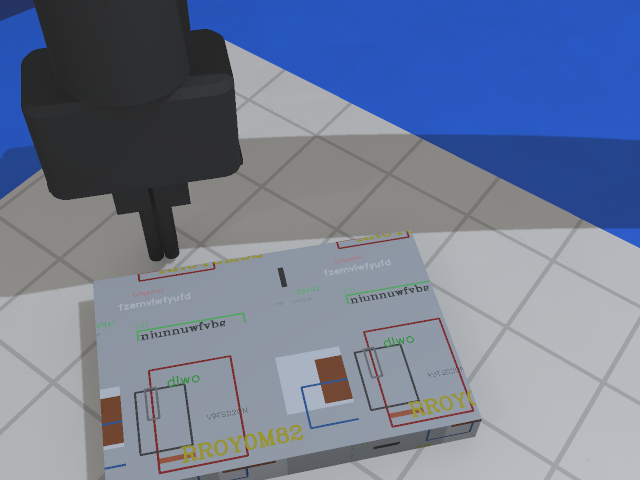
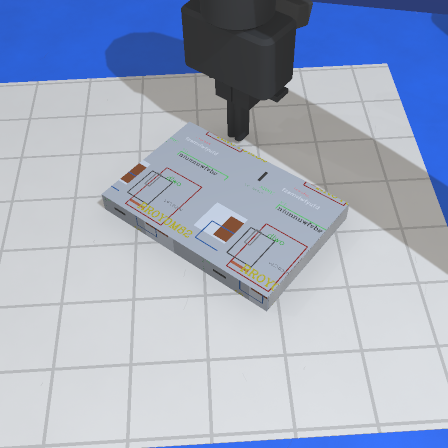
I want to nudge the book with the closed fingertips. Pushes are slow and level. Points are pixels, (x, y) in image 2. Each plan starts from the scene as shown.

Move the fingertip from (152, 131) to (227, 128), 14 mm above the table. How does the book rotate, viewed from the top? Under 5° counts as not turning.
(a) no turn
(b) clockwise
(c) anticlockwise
b

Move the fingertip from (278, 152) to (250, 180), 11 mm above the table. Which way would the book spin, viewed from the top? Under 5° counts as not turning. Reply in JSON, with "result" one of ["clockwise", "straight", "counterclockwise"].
{"result": "straight"}

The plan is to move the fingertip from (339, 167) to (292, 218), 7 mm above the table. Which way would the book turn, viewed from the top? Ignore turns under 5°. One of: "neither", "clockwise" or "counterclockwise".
clockwise

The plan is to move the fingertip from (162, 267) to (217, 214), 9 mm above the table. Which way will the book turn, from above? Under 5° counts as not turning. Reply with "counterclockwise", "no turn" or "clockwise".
no turn

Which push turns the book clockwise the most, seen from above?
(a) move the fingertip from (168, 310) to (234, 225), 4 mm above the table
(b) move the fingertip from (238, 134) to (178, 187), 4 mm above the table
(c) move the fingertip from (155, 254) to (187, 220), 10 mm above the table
(c)

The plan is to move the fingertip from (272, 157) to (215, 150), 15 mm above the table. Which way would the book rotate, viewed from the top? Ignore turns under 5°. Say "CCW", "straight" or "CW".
CCW

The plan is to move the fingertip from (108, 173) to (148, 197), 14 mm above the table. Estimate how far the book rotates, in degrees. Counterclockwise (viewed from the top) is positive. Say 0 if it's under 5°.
7

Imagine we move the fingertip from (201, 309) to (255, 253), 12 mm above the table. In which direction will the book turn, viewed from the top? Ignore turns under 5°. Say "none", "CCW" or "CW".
CCW

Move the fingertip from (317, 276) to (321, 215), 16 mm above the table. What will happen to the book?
It slides, and turns counterclockwise by about 15° (seen from above).
